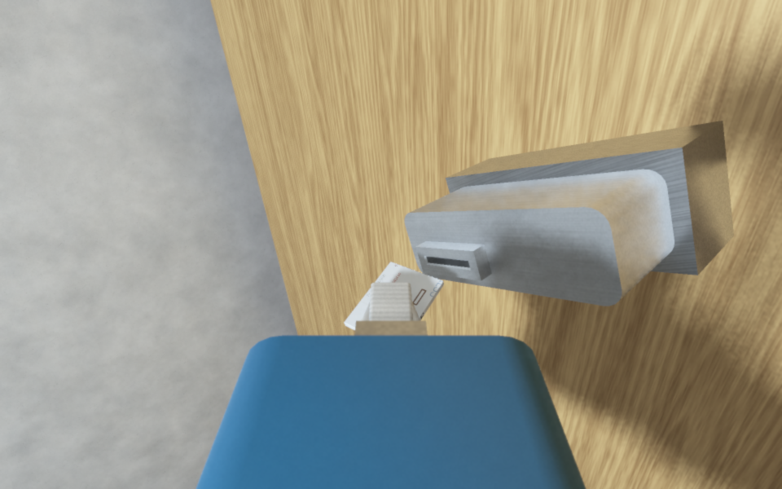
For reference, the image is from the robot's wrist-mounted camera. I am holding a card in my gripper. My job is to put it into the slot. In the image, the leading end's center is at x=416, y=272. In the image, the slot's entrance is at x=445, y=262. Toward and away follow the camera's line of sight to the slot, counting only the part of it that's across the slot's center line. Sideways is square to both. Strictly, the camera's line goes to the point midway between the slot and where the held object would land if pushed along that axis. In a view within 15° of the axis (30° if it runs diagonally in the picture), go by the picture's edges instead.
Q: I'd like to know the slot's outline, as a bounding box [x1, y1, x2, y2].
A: [425, 257, 469, 268]
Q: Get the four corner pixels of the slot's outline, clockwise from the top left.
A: x=425, y=257, x=467, y=261, x=469, y=268, x=427, y=263
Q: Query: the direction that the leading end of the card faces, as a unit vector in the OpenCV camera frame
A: [0.53, -0.67, 0.51]
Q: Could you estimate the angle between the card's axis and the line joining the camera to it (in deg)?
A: 60°
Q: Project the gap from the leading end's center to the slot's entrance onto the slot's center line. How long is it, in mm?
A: 13.3 mm
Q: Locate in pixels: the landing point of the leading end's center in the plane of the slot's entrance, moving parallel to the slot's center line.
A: x=440, y=258
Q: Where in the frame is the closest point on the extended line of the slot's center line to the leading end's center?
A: x=421, y=276
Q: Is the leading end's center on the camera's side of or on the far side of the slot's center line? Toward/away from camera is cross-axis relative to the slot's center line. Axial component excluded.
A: far side
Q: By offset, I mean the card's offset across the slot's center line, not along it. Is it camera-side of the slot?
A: No.
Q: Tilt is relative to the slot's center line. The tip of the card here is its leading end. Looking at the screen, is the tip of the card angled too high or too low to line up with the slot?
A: Too high
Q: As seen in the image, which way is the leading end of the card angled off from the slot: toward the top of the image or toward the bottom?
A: top
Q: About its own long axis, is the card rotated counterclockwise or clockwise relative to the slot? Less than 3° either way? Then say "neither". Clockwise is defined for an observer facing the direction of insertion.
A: clockwise
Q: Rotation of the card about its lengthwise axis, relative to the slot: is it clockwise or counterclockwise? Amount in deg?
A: clockwise, 25°
